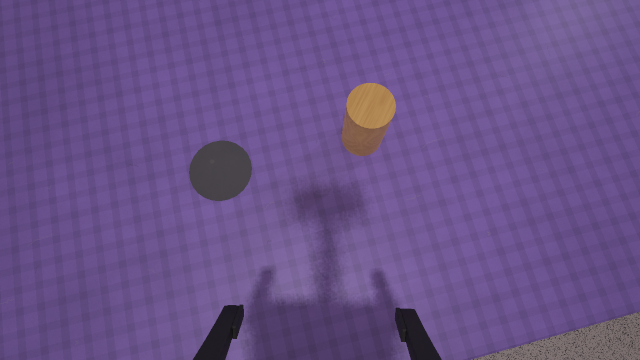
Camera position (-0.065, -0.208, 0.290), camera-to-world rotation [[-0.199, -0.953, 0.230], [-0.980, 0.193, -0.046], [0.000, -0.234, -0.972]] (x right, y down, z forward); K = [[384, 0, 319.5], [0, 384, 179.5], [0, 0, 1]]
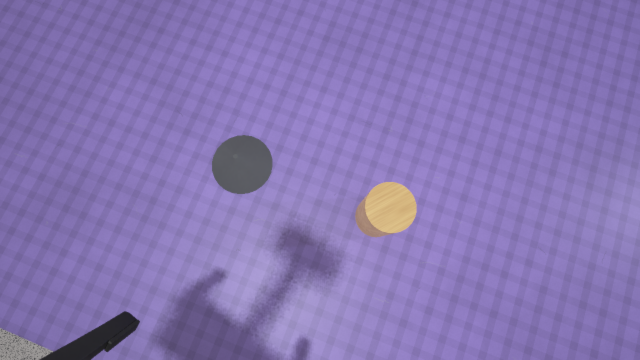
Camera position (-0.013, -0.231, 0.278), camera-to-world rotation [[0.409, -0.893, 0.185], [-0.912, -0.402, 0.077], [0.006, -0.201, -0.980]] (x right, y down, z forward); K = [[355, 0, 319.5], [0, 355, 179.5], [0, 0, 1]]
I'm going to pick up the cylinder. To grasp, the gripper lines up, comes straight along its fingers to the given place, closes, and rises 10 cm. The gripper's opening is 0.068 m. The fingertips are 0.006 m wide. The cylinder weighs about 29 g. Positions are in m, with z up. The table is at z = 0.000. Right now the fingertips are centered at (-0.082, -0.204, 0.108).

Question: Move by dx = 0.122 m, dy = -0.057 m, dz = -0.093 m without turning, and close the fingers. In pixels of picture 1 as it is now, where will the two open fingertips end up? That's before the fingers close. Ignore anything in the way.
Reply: (316, 118) and (405, 120)

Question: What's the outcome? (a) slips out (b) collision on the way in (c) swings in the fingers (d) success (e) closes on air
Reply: d
